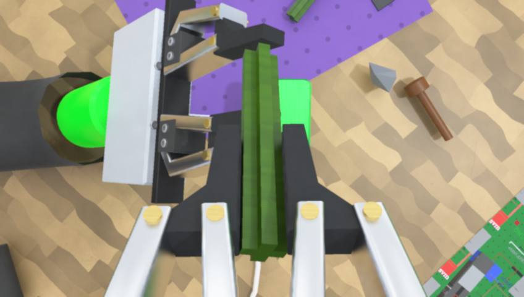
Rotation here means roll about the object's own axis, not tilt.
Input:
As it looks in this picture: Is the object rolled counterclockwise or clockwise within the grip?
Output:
clockwise
